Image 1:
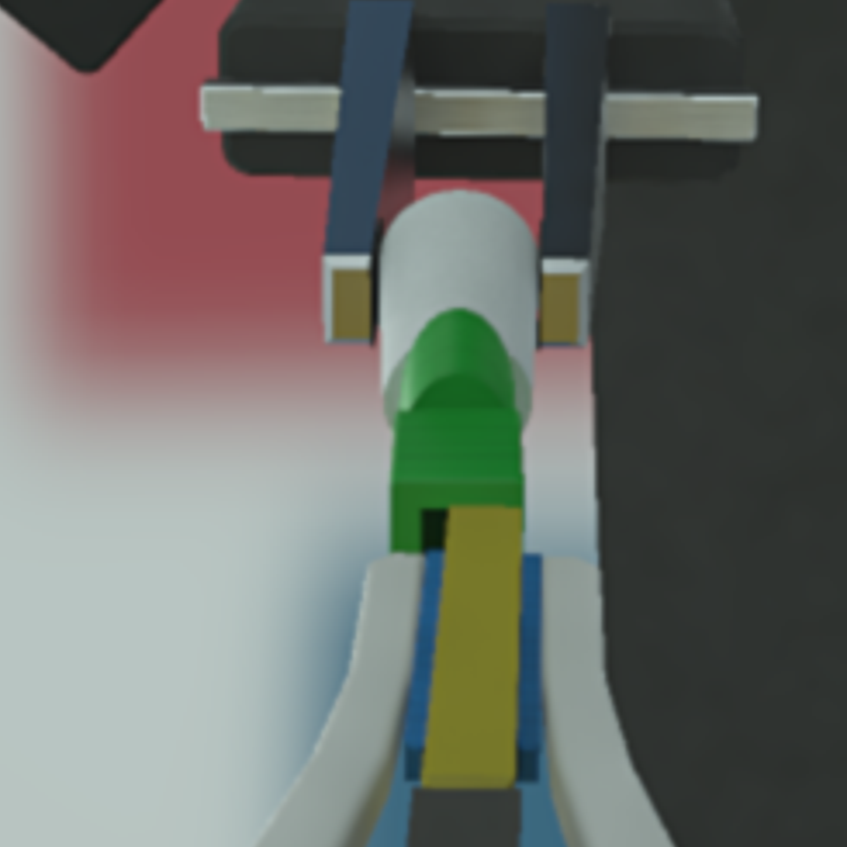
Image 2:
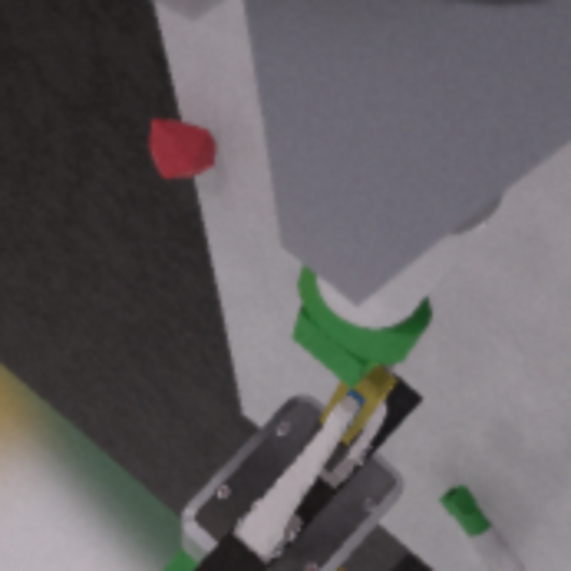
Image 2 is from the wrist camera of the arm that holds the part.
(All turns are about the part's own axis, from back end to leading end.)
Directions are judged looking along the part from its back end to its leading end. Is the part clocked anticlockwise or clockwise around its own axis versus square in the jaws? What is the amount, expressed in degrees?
0°
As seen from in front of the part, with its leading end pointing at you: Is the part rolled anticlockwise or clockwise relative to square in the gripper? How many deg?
0°
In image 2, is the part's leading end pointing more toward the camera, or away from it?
away
